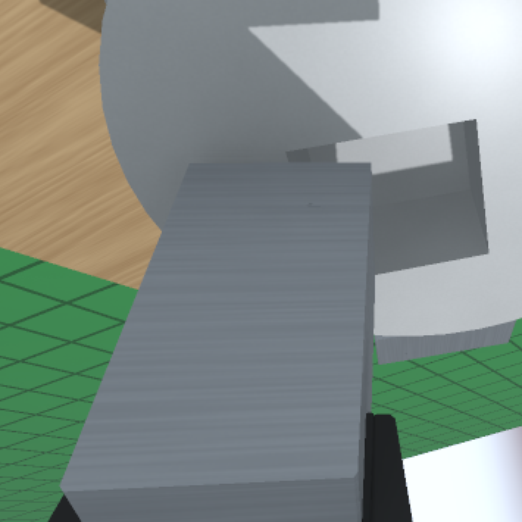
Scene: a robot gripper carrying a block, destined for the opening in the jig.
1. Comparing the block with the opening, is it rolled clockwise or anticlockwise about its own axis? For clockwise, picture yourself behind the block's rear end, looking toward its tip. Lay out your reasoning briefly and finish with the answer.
Across its tip, its midline runs from (208, 227) to (371, 225)
Matched to the opening, that would run from (211, 236) to (370, 217)
So it's rolled about 9° clockwise
Answer: clockwise
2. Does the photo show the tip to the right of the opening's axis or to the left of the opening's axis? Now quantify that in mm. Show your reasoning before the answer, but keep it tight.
Tip at (290, 226), opening at (396, 207)
Gap along the axis ≈ 3.7 mm
Pushed straight in, it lands at (291, 216)
Its miss has a component of 105.6 px to the left
Scale that way ≈ 4.15 px/mm
Offset = 105.6 / 4.15 = 25.4 mm
Answer: 25.4 mm left
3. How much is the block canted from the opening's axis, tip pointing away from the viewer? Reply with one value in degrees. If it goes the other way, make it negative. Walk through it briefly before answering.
Tip at (290, 226)
50 mm back along its center line: (256, 418)
If it were straight, that would be at (280, 413)
The difference has a component of 3.2 px away from the viewer
At about 3.32 px/mm, that's 3.2 / 3.32 = 1.0 mm
Its rear end leans asin(1.0 / 50) = 1° that way, so its tip points toward the viewer
Answer: -1
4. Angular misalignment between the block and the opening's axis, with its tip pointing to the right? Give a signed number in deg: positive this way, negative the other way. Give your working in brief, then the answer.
Tip at (290, 226)
50 mm back along its center line: (256, 418)
If it were straight, that would be at (280, 413)
The difference has a component of 25.0 px to the left
At about 5.85 px/mm, that's 25.0 / 5.85 = 4.3 mm
Its rear end leans asin(4.3 / 50) = 5° that way, so its tip points to the right
Answer: 5
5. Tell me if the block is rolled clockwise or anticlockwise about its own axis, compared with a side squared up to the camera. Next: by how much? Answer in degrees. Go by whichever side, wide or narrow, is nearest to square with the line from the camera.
13° anticlockwise
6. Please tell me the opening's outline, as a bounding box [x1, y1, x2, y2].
[285, 118, 489, 284]
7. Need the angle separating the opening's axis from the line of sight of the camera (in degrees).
40
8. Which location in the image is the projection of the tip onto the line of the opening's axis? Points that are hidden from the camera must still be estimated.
(397, 217)
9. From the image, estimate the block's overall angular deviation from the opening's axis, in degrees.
5
